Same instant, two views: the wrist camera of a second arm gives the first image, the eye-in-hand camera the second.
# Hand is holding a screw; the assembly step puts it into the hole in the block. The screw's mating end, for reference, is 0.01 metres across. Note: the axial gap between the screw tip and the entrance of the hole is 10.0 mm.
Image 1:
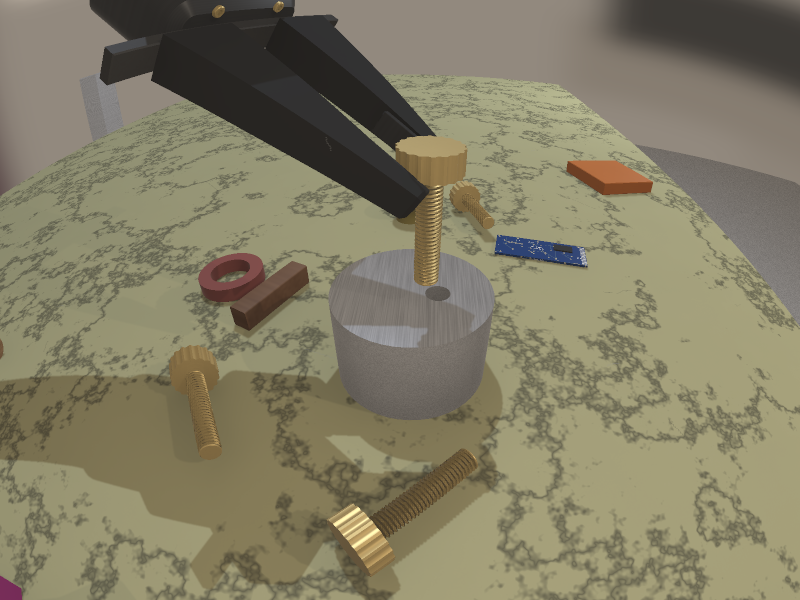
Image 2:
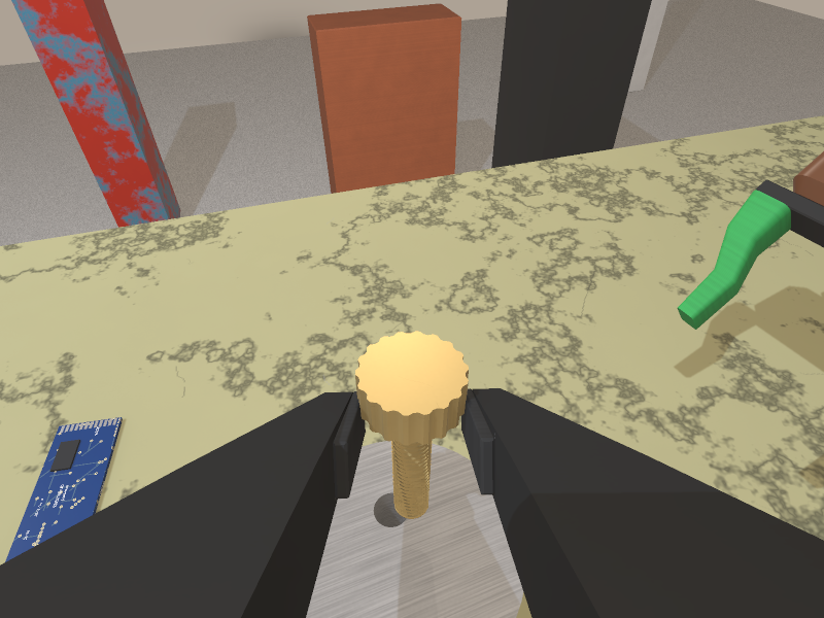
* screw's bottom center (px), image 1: (426, 279)
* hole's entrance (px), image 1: (437, 293)
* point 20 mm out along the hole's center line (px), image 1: (439, 252)
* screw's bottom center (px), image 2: (411, 503)
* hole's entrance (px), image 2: (391, 509)
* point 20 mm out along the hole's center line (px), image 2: (388, 474)
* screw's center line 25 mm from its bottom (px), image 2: (411, 451)
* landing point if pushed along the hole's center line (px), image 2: (411, 519)
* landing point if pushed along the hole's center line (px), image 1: (425, 299)

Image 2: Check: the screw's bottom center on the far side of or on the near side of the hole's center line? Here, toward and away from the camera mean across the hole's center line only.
near side

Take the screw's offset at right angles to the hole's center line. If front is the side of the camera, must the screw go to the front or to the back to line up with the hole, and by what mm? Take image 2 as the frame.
To the back, 3.5 mm.

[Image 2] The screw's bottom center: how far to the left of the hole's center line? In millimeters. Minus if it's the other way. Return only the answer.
-5.8

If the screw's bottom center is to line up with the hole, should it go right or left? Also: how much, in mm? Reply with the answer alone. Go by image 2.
5.8 mm left

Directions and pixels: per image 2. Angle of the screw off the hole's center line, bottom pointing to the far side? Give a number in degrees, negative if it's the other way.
-1

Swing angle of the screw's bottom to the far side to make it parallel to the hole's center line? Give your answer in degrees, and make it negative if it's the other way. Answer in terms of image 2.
1

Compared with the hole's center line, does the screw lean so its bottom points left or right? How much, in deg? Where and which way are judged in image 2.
1° left

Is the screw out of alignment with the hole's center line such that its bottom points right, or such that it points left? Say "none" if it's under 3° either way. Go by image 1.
none
